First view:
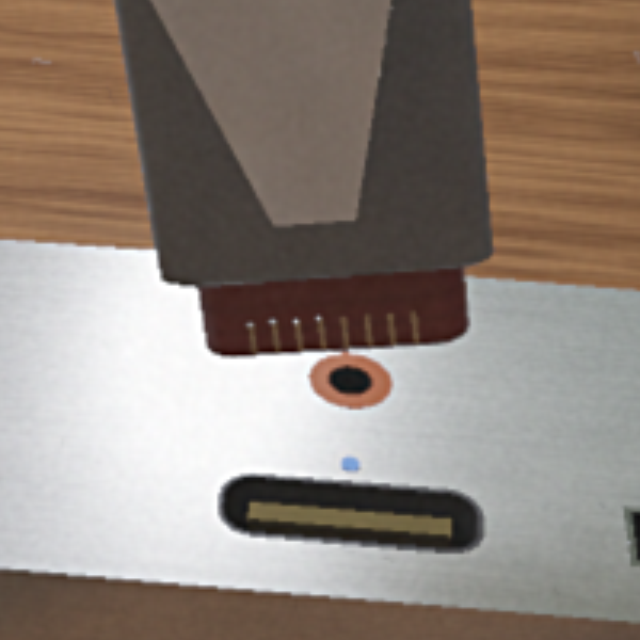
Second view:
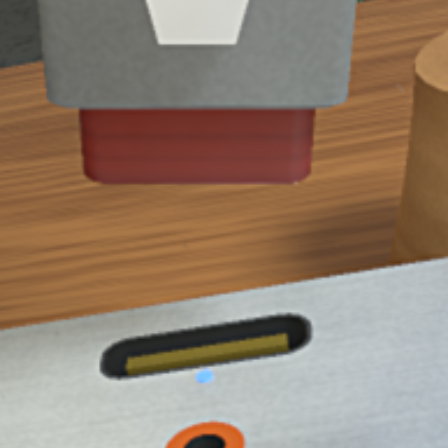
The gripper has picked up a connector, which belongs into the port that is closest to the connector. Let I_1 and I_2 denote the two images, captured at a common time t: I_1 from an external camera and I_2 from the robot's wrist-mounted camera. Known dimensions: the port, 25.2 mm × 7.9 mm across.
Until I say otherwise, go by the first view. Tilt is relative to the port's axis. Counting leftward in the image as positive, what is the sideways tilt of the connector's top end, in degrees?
11.1°

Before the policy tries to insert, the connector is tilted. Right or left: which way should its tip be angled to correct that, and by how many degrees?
Left, 11.1 degrees

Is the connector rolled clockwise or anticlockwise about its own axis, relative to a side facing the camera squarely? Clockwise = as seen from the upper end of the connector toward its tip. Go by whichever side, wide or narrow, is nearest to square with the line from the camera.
Clockwise

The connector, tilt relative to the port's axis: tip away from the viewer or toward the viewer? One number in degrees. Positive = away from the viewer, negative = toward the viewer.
-3.3

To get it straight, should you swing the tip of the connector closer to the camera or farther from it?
farther
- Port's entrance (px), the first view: (350, 512)
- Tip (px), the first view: (336, 329)
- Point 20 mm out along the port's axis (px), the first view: (369, 356)
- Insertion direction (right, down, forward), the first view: [-0.04, 0.85, 0.53]
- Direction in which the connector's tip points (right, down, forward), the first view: [0.14, 0.88, 0.45]
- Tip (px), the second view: (197, 167)
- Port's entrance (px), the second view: (204, 346)
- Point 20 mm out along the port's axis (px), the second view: (172, 198)
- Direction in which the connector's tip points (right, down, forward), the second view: [0.00, 0.74, 0.68]
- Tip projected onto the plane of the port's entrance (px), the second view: (232, 341)
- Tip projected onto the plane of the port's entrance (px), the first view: (316, 510)

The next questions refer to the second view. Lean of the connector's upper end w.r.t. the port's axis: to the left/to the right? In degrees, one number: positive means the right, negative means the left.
+10.3
